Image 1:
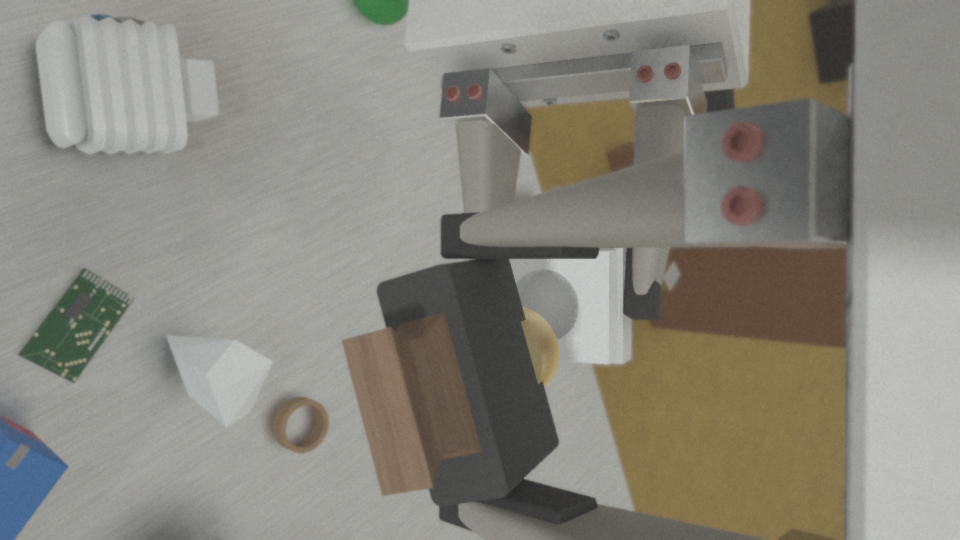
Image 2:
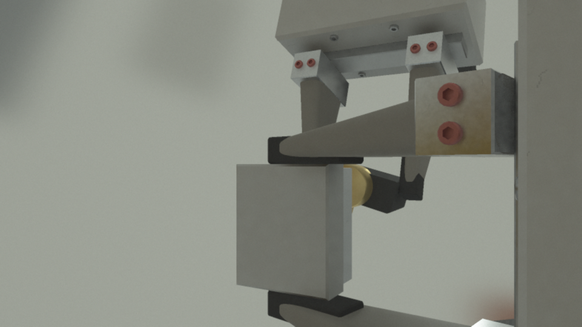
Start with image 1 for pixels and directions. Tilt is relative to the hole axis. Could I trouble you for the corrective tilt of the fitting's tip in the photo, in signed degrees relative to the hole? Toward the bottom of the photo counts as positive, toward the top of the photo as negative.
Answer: +2°
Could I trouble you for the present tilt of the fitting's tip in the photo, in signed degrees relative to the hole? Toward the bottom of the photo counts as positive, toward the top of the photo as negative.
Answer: -2°
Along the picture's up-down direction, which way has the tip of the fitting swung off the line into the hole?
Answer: Upward
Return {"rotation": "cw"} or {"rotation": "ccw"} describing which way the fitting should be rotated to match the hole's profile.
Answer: {"rotation": "cw"}
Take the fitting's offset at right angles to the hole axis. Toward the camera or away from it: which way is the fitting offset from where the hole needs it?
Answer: Toward
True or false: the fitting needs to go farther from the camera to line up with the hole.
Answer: True
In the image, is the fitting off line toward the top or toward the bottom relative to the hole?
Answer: Toward the bottom
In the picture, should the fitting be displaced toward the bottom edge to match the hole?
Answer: No
